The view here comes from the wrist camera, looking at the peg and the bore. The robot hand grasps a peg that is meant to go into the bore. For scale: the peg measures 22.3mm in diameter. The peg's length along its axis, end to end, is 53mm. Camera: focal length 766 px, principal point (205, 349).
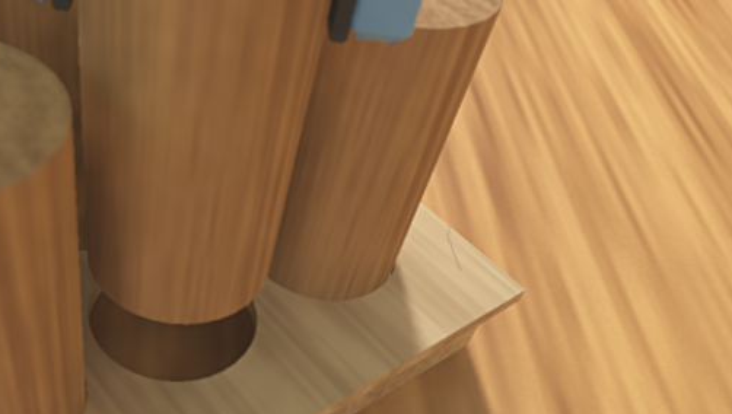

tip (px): (179, 253)
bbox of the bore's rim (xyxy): [88, 252, 257, 381]

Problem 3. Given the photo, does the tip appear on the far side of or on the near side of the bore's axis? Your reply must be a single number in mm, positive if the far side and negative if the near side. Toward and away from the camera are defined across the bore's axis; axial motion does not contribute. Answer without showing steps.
0.0
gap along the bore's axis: 11.1 mm
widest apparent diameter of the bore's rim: 169 px
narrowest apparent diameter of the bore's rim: 129 px
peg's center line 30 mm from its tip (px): (201, 21)
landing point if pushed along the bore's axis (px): (173, 312)
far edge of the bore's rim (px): (179, 252)
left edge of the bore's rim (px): (88, 304)
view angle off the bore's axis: 41°
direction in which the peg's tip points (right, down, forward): [-0.09, 0.61, 0.79]
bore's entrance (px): (173, 312)
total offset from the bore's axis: 0.0 mm
